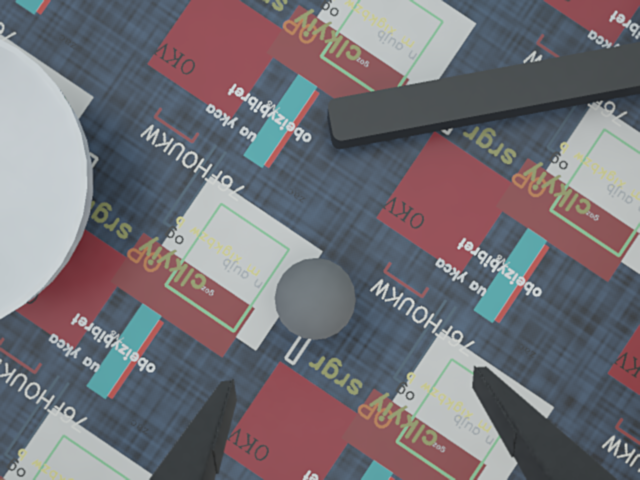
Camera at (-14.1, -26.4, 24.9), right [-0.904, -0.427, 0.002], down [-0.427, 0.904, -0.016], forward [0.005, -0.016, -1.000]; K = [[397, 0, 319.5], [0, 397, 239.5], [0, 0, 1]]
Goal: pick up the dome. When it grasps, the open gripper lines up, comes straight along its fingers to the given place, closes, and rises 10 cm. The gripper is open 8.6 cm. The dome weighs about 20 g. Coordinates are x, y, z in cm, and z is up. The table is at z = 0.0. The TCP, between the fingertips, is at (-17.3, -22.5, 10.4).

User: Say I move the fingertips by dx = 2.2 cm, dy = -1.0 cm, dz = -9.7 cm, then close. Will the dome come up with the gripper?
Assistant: Yes

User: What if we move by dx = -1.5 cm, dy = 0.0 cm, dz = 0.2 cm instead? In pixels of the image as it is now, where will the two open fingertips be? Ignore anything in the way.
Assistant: (272, 409) and (512, 396)

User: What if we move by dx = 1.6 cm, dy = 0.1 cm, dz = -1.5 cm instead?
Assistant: (206, 362) and (420, 350)

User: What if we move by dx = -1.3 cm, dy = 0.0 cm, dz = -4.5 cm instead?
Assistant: (280, 367) and (460, 357)

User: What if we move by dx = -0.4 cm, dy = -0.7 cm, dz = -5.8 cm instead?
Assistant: (272, 339) and (441, 330)

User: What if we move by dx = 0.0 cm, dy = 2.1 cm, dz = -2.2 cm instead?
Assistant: (226, 415) and (431, 403)

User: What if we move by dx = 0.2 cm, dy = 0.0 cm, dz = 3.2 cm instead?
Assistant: (204, 428) and (510, 410)

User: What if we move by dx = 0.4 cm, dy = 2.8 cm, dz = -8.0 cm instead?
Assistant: (237, 380) and (389, 371)
